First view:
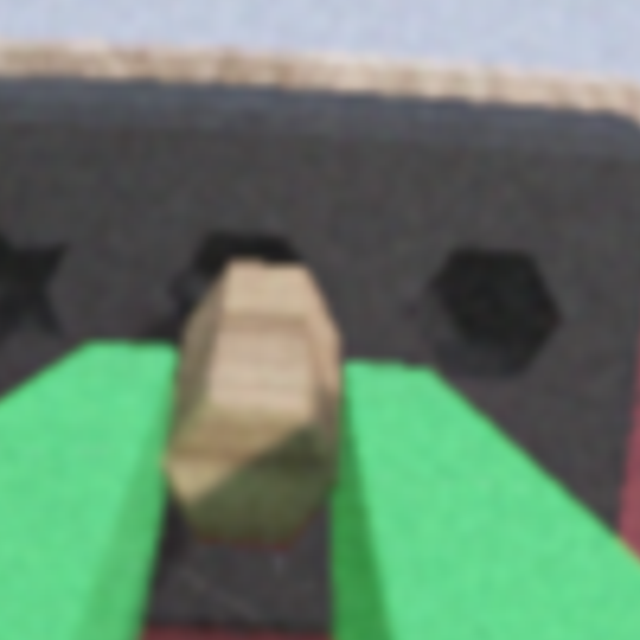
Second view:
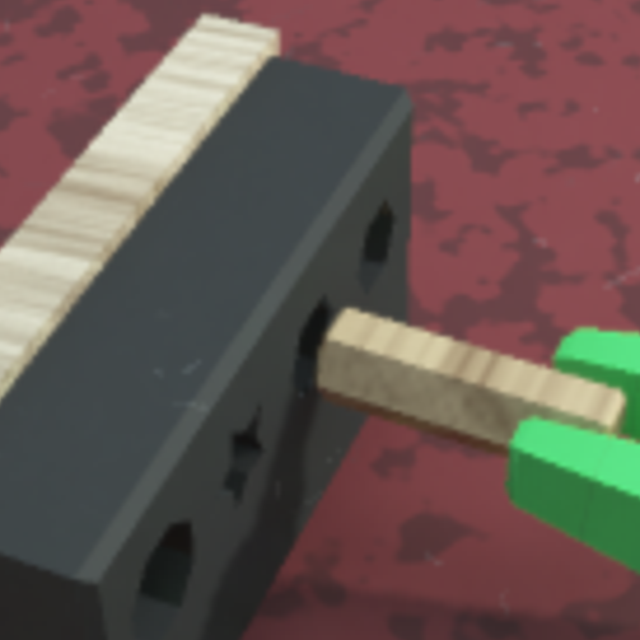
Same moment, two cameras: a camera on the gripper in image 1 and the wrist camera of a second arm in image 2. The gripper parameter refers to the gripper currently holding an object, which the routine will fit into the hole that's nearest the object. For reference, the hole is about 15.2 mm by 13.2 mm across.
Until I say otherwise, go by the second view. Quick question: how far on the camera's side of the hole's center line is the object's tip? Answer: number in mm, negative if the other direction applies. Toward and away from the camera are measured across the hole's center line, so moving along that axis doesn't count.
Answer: -3.1

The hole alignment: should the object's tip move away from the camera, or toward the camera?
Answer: Toward

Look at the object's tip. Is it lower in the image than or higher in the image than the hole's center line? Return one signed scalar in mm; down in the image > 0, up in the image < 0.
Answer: 0.1

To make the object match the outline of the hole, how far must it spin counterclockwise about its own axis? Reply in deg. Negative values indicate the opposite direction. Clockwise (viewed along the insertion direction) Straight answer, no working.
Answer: 1.5

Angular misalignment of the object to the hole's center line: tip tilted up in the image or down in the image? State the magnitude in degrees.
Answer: Up, 1.3°

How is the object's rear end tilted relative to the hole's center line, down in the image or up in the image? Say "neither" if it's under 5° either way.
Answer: neither
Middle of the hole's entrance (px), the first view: [244, 299]
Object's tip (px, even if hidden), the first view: [262, 327]
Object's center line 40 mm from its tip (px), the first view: [251, 454]
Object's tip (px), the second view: [331, 353]
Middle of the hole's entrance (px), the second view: [313, 347]
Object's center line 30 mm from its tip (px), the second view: [517, 410]
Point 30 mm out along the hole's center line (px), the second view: [502, 401]
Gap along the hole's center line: 2.0 mm
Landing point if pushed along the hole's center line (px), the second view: [319, 349]
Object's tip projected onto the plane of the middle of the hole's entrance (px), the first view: [262, 322]

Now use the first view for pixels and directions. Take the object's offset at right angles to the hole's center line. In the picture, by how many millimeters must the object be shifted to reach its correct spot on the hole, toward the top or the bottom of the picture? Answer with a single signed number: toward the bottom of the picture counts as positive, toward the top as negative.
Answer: -2.5 mm

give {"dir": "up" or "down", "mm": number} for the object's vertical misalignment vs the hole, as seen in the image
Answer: {"dir": "down", "mm": 2.5}
